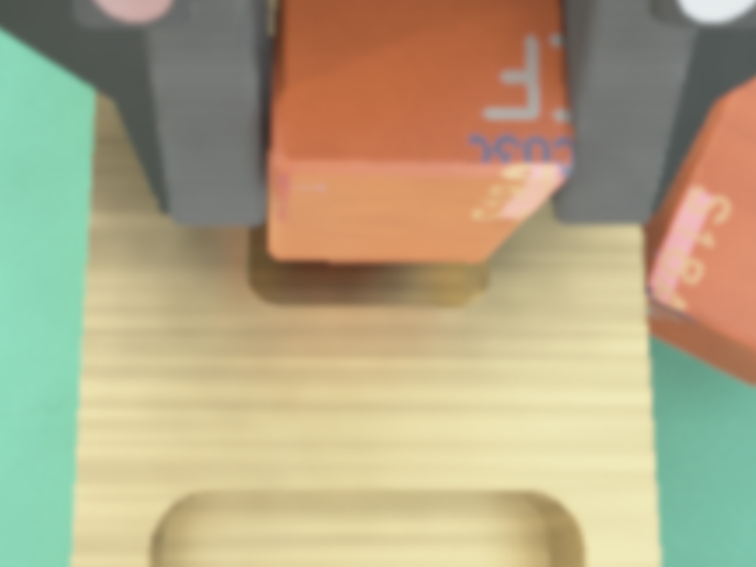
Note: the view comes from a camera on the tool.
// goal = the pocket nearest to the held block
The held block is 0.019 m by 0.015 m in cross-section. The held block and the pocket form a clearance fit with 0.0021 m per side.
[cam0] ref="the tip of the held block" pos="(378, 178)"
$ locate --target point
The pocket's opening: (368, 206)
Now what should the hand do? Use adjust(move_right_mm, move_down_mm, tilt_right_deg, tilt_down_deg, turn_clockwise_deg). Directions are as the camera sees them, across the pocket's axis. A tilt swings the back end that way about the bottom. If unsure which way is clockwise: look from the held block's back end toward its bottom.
adjust(-0.1, 0.4, 0, 0, 0)

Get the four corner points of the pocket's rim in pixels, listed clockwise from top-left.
(248, 108), (485, 113), (491, 307), (244, 305)

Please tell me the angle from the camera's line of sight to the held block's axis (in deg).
15.8°

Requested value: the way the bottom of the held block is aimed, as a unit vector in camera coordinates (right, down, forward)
[-0.07, 0.22, 0.97]

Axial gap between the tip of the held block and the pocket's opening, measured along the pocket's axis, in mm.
Hard to tell when looking along the axis: roughly 3 to 15 mm. A side view would settle it.

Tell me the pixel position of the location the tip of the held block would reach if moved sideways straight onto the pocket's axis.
(377, 182)

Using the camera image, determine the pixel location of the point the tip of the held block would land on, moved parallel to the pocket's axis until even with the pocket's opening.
(368, 203)

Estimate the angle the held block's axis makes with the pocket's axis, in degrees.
0.4°
